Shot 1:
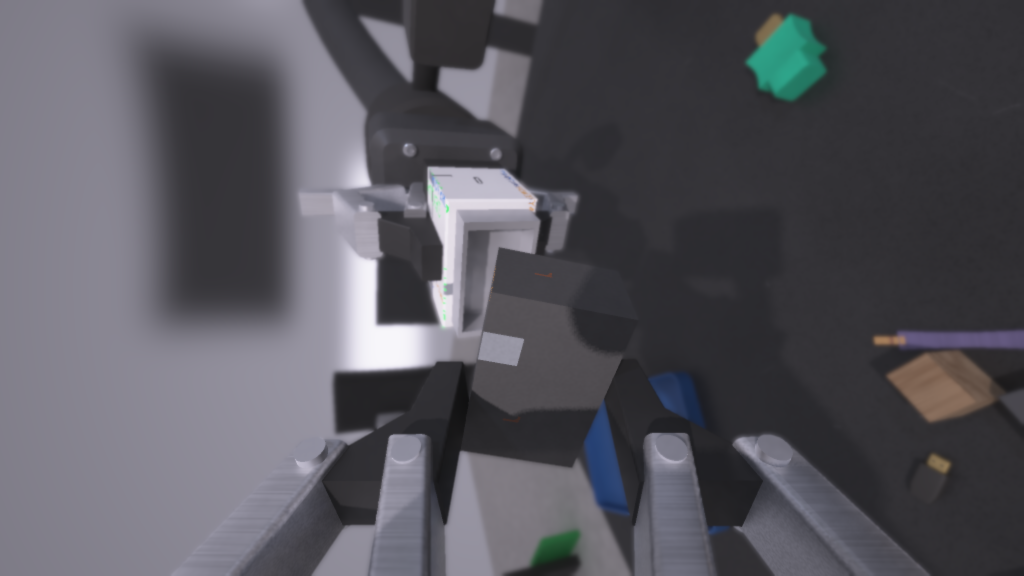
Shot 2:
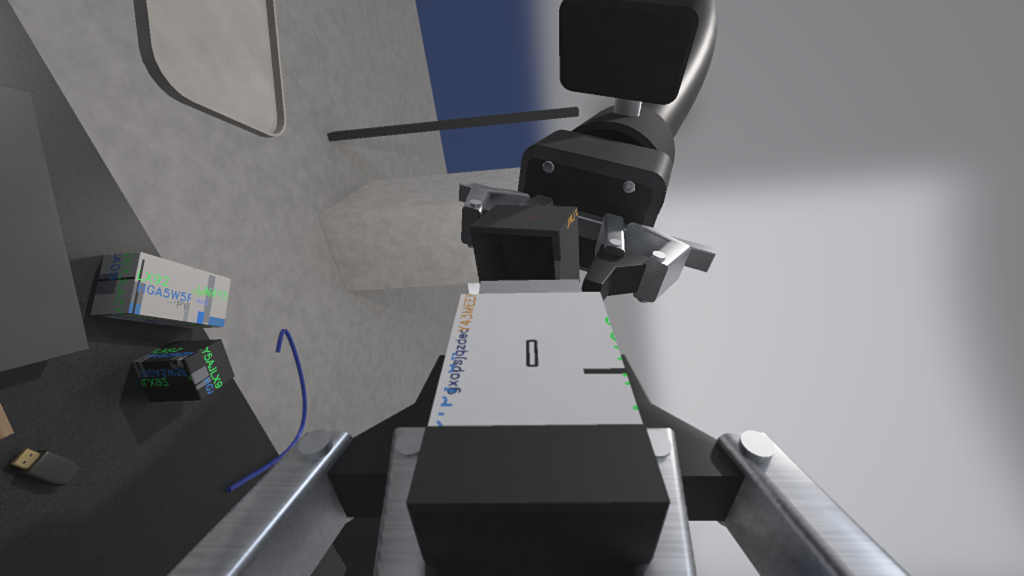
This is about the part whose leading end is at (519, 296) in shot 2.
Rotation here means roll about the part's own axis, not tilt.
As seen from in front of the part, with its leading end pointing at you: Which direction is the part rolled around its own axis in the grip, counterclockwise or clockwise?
counterclockwise
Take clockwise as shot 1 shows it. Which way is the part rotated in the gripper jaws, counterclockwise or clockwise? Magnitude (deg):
14 deg clockwise
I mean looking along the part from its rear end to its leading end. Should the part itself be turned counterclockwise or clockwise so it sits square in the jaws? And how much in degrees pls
14 deg counterclockwise
